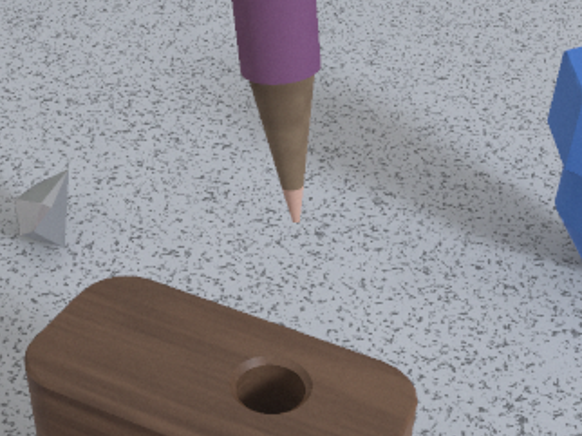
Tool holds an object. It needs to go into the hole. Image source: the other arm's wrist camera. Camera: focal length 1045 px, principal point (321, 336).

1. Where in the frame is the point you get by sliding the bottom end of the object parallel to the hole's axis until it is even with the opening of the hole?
(286, 382)
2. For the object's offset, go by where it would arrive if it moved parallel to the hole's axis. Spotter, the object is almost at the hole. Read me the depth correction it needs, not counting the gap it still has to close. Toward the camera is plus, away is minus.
+0.7 mm
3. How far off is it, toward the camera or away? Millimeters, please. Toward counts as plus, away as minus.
-0.7 mm
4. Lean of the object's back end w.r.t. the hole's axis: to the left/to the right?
left
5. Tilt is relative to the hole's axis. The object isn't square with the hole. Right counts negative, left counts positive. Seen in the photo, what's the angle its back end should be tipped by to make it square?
-8°
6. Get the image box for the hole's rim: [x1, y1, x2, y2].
[235, 360, 305, 409]
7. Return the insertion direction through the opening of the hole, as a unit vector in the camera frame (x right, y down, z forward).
[-0.07, 0.74, 0.67]
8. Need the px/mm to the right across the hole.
5.9
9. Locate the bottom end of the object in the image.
(296, 220)
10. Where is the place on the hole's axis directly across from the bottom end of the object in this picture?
(278, 222)
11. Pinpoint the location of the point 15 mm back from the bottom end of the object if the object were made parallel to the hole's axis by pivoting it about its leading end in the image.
(301, 132)
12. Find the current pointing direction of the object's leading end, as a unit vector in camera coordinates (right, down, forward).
[0.07, 0.80, 0.60]
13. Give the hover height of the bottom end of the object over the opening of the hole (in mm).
33.5
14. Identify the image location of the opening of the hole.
(270, 384)
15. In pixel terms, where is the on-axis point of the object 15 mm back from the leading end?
(286, 128)
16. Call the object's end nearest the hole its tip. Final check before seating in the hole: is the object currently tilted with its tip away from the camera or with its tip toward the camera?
It is tilted with its tip 5° toward the camera.
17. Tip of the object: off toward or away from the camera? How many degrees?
Toward, 5°
